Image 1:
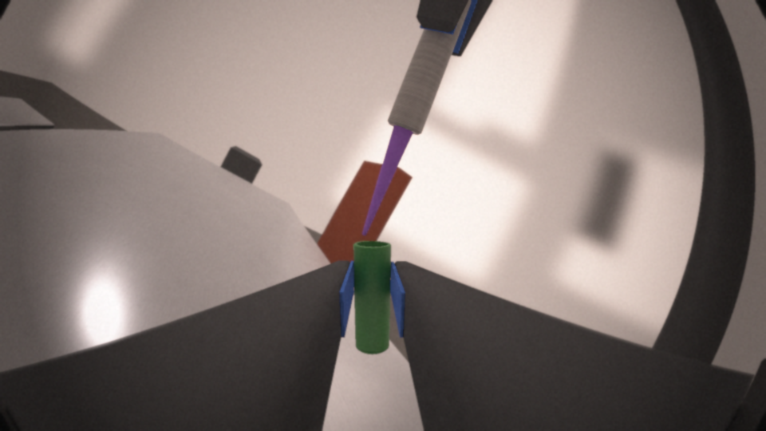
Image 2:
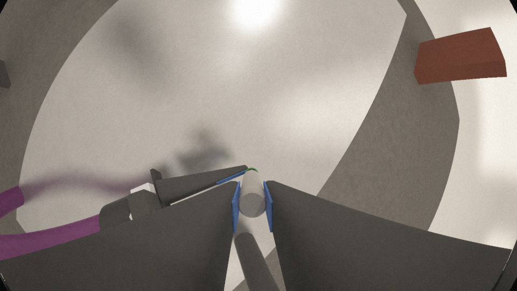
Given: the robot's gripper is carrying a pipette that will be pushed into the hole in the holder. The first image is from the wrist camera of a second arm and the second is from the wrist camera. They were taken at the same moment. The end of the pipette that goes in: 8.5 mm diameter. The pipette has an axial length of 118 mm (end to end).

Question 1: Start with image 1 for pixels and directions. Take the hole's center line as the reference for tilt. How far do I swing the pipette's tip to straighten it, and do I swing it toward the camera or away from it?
10.0°, toward the camera
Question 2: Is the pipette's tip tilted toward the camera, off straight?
No.
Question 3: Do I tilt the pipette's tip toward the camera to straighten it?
Yes.
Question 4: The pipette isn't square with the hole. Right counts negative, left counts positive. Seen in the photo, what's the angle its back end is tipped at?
-19.2°
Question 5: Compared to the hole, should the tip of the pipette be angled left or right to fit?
Right.
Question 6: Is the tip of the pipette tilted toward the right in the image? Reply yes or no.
no
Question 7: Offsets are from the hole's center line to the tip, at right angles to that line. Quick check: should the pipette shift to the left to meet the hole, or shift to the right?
It should shift to the right.
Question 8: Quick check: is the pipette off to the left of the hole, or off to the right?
It's off to the left.
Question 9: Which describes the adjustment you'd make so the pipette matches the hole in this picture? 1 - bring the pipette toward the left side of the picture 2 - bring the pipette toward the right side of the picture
2
